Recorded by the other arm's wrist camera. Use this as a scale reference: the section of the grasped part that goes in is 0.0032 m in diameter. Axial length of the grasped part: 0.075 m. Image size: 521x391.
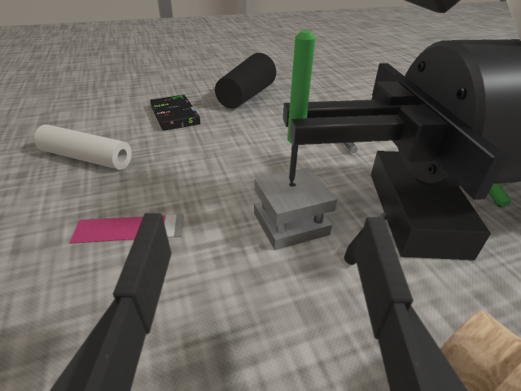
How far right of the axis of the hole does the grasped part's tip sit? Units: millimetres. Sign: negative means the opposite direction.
-0.6
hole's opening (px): [292, 184]
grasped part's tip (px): [291, 184]
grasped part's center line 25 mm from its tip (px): [295, 143]
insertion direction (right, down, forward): [-0.02, 0.79, 0.62]
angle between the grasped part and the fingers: 90°
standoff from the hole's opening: 0.5 mm
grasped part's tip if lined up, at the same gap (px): [292, 183]
